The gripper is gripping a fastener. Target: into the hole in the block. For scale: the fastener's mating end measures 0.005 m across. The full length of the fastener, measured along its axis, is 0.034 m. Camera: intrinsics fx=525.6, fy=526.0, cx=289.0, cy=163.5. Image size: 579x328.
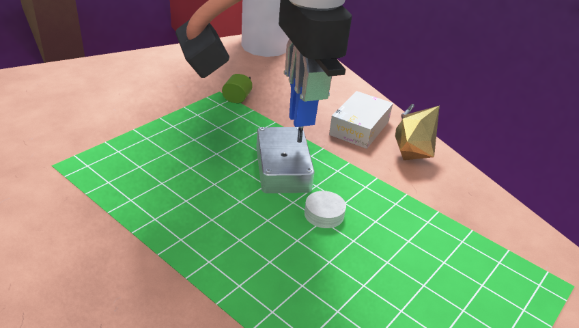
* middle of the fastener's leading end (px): (299, 141)
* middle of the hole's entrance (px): (284, 154)
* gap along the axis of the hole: 9.6 mm
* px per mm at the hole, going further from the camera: 0.6
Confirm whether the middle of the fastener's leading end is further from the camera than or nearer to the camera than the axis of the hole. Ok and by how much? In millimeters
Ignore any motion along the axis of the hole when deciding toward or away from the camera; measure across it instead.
further, 12.2 mm
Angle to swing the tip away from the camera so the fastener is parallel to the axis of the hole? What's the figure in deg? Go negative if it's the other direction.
0
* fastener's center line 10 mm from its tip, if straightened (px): (300, 133)
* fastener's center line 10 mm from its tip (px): (300, 133)
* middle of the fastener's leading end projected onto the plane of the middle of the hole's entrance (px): (298, 149)
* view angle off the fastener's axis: 56 degrees
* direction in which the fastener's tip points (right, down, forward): [-0.08, 0.80, 0.60]
